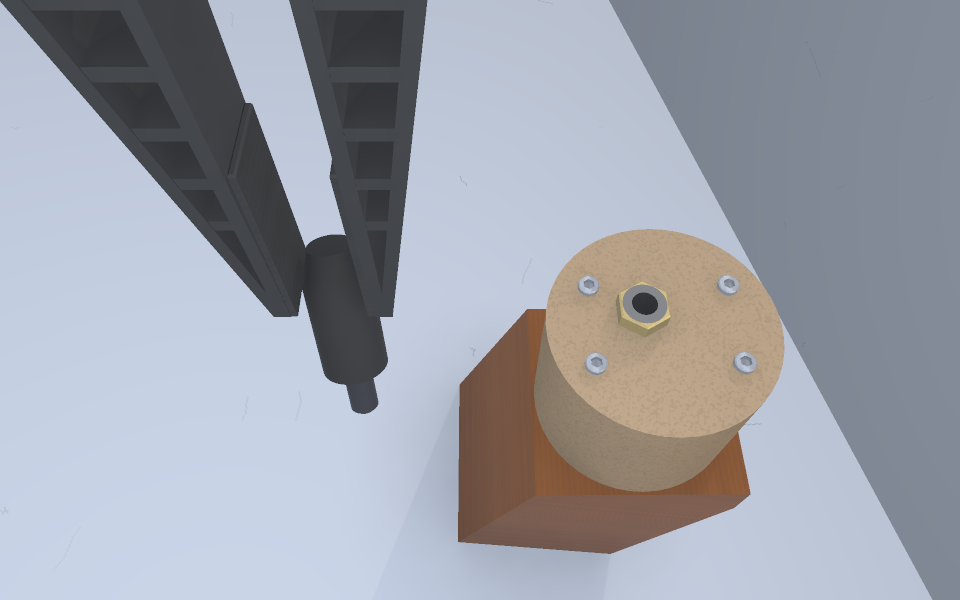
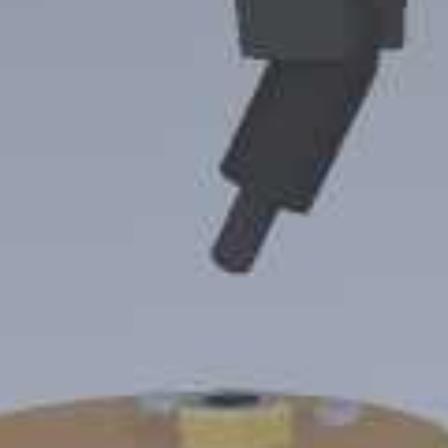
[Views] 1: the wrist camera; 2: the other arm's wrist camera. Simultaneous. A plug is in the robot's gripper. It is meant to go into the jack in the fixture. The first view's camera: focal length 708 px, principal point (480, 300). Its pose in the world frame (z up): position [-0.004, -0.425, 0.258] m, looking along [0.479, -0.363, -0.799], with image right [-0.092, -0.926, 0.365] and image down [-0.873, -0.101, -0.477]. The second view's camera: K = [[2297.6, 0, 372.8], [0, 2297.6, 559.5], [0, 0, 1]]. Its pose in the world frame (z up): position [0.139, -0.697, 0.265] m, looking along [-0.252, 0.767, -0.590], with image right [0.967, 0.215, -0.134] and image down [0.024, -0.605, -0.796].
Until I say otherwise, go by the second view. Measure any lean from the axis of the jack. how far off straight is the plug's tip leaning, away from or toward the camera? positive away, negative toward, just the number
+6.5°

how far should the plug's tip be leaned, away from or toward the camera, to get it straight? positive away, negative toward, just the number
-6.5°

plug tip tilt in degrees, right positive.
-26.6

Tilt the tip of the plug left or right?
Right

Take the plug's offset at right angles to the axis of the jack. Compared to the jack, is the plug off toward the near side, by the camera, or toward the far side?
Toward the far side, 65 mm.

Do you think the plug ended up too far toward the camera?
No
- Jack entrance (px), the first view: (644, 303)
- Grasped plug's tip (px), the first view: (365, 407)
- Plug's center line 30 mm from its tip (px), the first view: (336, 279)
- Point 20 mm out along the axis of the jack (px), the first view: (665, 252)
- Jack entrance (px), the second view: (231, 400)
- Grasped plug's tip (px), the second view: (227, 267)
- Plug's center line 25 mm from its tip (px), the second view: (313, 88)
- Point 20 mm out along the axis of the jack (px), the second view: (224, 197)
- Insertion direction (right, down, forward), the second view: [0.01, 0.96, 0.28]
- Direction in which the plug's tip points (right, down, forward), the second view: [-0.44, 0.84, 0.32]
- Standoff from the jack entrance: 3 mm
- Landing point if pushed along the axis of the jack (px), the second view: (228, 291)
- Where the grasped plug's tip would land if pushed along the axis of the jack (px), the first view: (367, 413)

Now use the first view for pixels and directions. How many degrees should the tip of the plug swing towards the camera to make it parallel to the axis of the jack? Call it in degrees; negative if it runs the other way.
-26.4

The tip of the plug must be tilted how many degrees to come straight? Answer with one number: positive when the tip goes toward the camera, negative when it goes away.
-26.4°
